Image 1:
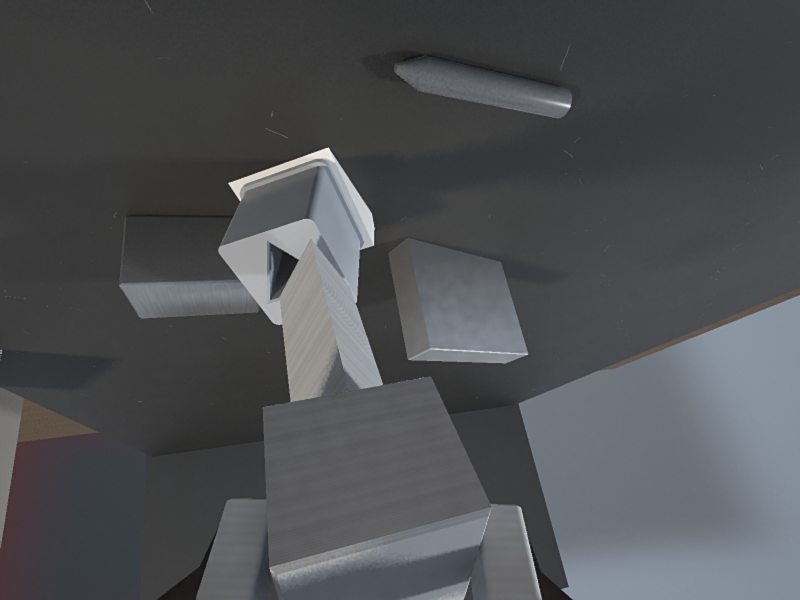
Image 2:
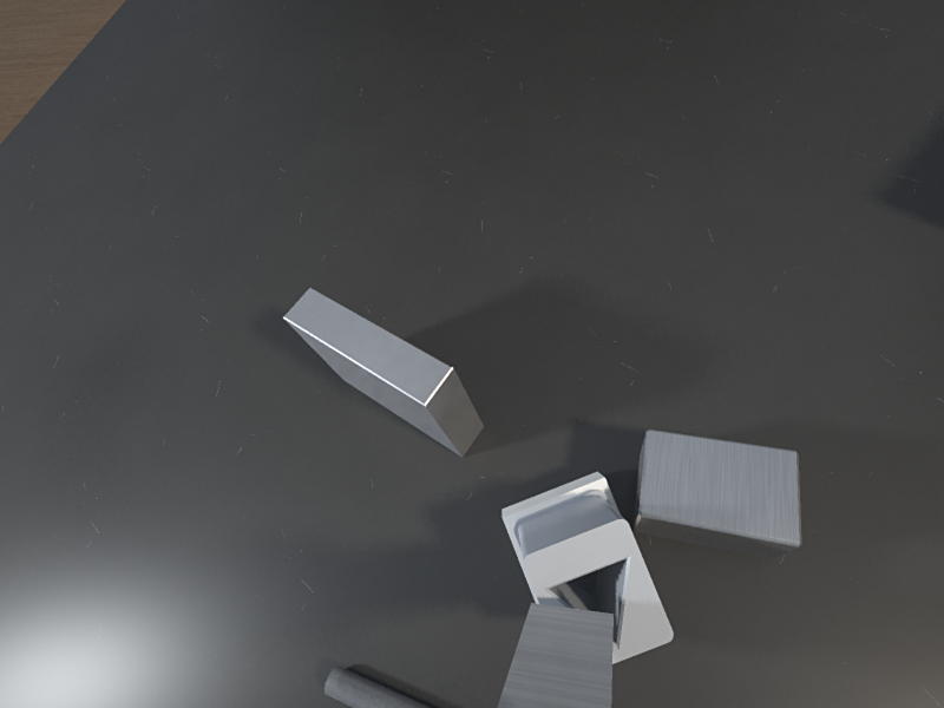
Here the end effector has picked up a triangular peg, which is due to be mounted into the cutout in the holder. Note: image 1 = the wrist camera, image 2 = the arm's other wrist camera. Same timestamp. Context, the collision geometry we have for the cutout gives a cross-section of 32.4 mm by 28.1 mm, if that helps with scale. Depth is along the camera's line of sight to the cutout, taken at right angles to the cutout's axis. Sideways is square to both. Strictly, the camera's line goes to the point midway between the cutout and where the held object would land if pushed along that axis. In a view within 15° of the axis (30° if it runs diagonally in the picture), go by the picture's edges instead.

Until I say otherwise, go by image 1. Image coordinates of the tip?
(314, 275)

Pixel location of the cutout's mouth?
(291, 277)

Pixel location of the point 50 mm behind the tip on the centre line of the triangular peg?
(333, 358)

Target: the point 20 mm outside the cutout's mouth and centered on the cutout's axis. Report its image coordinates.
(284, 309)

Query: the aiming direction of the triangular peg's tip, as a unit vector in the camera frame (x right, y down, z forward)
[-0.27, -0.57, 0.77]

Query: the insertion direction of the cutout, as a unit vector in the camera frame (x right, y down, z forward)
[-0.04, -0.67, 0.74]

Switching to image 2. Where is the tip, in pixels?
(571, 631)

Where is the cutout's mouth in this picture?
(597, 597)

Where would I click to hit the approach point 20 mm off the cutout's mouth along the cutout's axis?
(609, 621)

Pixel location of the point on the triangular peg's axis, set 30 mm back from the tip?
(562, 686)

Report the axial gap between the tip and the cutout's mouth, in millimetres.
9 mm

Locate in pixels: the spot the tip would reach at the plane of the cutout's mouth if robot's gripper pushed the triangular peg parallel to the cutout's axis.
(568, 620)

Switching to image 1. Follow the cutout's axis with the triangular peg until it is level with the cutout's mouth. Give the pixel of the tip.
(316, 262)

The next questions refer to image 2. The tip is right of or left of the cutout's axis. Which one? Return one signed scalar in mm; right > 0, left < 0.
-14

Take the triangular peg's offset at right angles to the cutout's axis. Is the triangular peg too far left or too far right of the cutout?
left

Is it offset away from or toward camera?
Away

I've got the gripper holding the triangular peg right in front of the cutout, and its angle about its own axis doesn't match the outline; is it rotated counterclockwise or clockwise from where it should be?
It's rotated 22° clockwise from where it should be.

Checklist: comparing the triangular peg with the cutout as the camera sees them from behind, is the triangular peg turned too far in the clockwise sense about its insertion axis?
Yes

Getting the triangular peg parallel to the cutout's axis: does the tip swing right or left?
left

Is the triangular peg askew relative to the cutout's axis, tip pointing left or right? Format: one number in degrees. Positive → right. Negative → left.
15

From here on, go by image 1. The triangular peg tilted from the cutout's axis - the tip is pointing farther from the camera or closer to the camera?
farther
